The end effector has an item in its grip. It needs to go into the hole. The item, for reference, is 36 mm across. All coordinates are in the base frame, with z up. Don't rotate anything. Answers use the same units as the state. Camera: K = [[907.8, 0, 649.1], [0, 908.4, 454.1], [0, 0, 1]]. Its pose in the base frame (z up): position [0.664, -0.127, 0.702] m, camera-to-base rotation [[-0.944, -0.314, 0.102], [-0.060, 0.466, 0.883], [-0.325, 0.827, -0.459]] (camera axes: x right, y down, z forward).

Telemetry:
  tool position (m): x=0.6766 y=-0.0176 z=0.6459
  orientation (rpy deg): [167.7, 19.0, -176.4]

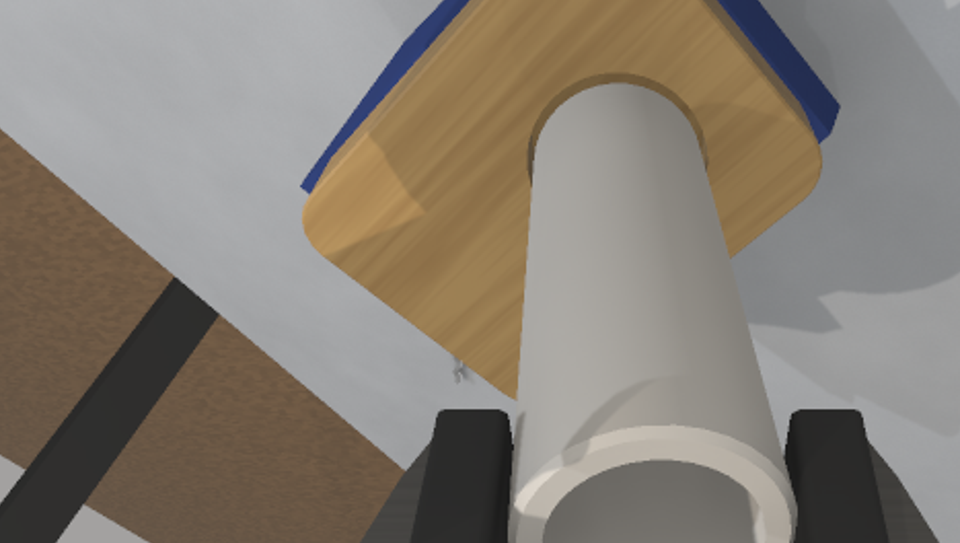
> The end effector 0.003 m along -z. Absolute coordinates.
x=0.6766 y=-0.0176 z=0.6429

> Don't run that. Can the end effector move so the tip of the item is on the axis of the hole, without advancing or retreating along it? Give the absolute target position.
x=0.6762 y=-0.0152 z=0.6468
